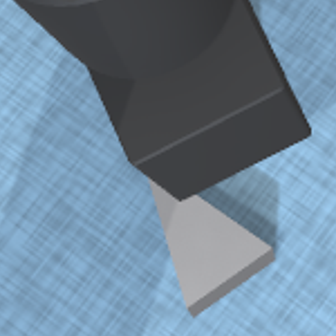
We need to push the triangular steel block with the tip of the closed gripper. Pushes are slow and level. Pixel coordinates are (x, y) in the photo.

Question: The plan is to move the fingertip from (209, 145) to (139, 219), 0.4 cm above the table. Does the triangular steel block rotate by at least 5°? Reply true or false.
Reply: true
